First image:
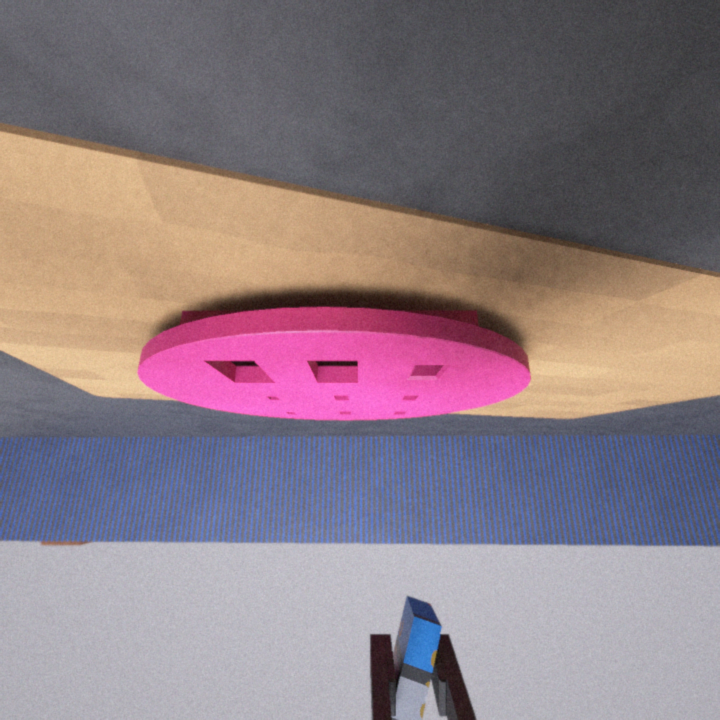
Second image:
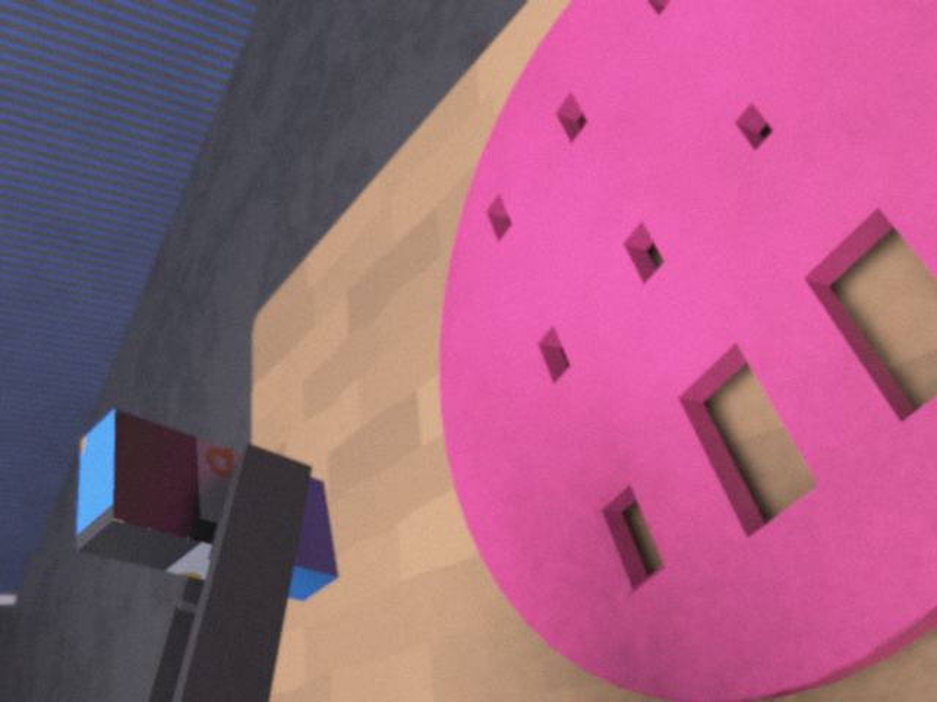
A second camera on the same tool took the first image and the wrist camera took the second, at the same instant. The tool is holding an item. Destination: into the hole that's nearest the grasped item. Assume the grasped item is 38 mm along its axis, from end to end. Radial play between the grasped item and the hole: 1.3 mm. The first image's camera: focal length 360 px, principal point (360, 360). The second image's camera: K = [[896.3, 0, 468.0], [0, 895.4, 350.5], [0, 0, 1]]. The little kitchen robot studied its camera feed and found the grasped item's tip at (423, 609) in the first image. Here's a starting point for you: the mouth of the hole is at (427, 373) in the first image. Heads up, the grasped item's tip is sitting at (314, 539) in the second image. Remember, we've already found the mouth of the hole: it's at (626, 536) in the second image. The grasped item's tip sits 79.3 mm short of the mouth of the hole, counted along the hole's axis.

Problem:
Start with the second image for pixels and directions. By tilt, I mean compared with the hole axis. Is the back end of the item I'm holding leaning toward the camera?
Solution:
Yes.

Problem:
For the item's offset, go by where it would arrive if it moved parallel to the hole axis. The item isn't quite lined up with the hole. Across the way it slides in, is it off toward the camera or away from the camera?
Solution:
toward

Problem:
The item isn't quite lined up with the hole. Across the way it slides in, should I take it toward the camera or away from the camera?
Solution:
away

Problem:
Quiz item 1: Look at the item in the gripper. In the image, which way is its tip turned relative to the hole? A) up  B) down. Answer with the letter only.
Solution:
B

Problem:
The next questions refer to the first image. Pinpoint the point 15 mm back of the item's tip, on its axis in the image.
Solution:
(410, 664)

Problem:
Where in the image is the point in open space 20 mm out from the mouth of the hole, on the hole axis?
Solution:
(430, 422)

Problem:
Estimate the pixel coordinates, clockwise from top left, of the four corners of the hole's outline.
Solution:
(417, 366), (446, 366), (435, 379), (410, 379)

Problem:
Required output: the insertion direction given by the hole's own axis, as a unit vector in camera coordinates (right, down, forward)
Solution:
[0.00, -0.96, 0.29]

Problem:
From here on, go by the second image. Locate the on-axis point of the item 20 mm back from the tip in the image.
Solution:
(209, 509)

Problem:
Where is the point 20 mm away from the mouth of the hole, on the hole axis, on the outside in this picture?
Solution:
(555, 530)

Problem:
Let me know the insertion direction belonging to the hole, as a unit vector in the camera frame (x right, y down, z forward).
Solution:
[0.83, 0.17, 0.53]

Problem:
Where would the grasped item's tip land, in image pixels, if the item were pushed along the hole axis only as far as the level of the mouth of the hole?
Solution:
(665, 560)

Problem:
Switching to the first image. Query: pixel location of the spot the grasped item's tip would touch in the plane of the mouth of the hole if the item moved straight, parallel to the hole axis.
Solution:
(412, 366)
